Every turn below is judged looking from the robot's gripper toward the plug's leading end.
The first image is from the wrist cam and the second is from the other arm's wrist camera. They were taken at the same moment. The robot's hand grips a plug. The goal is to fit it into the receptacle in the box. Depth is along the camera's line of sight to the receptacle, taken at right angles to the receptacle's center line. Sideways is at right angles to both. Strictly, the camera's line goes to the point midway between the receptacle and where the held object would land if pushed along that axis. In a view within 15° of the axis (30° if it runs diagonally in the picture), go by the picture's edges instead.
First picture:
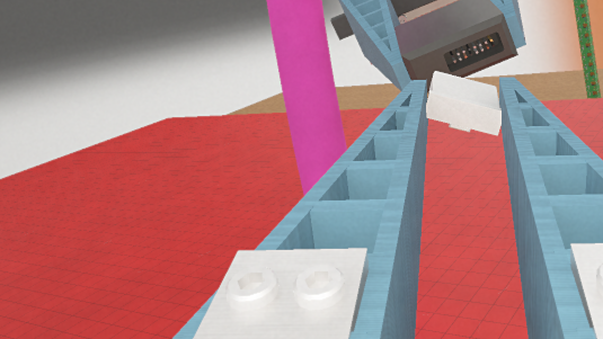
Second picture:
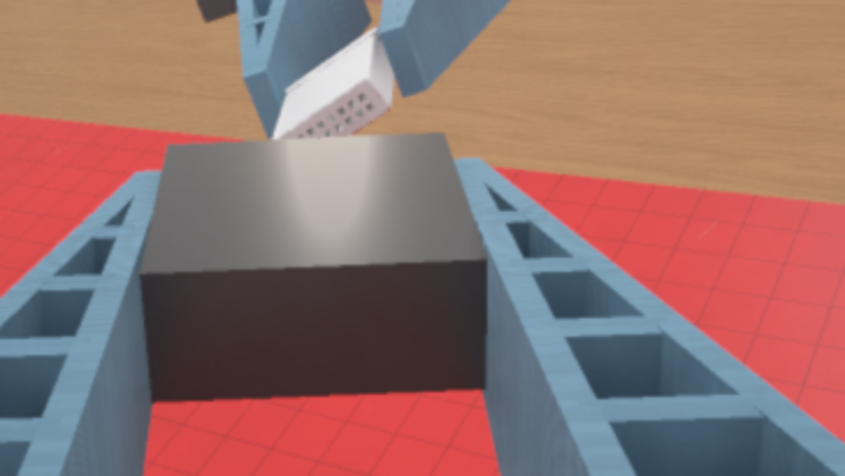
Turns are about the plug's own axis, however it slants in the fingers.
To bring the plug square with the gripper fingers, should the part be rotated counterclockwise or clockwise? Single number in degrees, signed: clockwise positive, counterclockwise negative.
-17
